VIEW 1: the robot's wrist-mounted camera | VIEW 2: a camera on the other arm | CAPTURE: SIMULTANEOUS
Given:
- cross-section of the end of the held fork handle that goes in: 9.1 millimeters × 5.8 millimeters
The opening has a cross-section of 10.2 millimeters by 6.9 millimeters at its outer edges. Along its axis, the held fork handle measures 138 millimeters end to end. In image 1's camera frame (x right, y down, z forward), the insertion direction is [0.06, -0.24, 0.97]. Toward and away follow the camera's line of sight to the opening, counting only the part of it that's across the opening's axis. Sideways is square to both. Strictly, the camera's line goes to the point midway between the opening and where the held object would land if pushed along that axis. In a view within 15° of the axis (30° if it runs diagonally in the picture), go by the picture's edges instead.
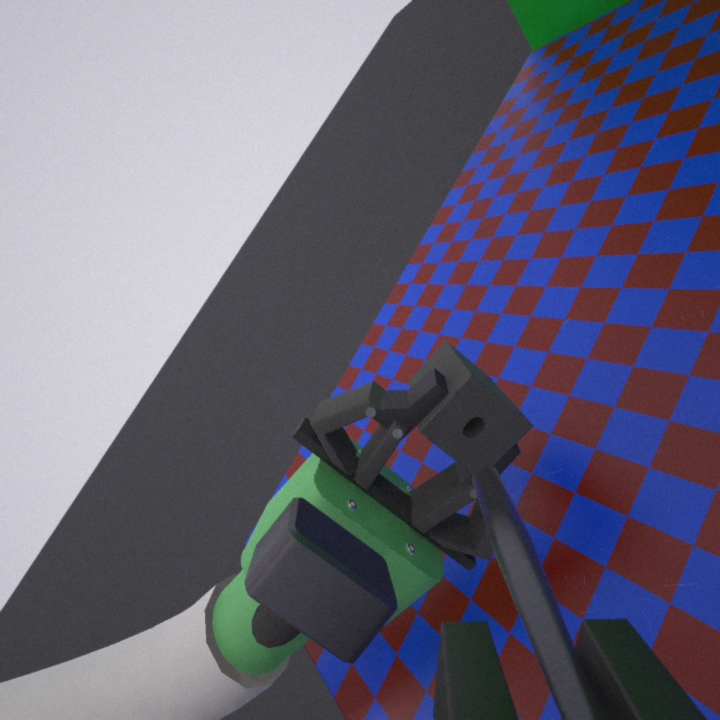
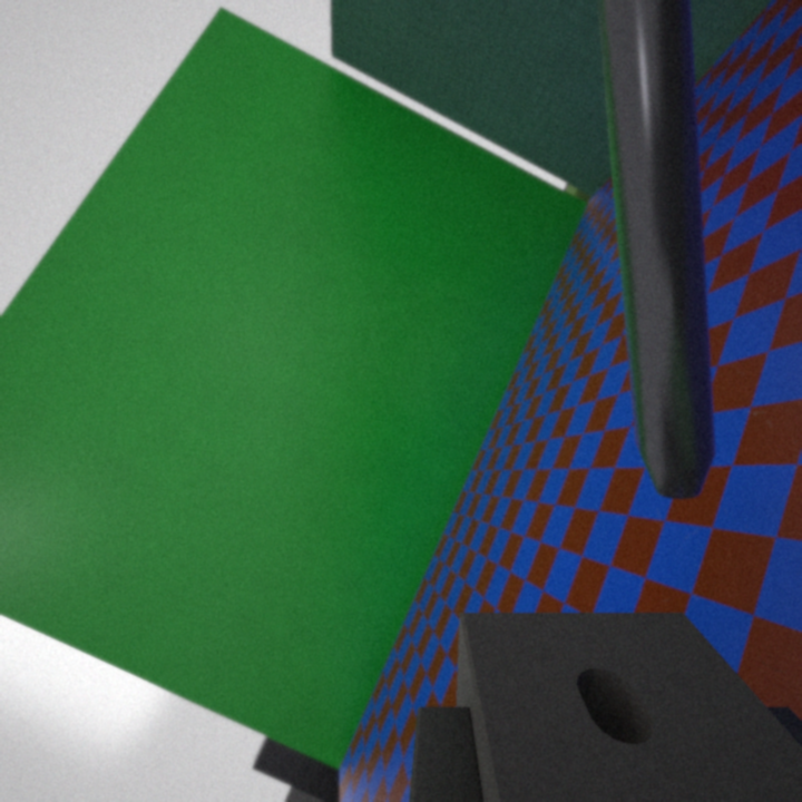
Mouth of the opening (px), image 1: [473, 427]
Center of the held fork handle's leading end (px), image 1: [483, 472]
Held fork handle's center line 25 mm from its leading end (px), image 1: [495, 503]
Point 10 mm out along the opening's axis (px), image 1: [479, 437]
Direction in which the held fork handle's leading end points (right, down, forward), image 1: [0.15, -0.09, 0.98]
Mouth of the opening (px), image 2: [613, 702]
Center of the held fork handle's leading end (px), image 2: [675, 487]
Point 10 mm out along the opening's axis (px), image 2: [622, 630]
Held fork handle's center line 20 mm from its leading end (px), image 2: [659, 268]
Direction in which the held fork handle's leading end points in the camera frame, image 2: [0.17, 0.97, 0.17]
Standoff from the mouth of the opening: 29.7 mm
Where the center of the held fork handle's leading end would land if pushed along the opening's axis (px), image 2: [637, 742]
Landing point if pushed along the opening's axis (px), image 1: [466, 436]
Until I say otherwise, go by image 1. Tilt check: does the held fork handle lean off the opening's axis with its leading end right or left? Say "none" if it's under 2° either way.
none
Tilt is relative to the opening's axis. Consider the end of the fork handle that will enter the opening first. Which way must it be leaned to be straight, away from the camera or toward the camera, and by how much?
Toward the camera, 10°
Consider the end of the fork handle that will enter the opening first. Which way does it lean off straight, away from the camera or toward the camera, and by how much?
Away from the camera, 10°
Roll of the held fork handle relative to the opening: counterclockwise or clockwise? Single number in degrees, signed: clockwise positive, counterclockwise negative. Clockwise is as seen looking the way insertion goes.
20
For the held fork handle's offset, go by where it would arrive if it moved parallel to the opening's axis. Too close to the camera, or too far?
Too far.
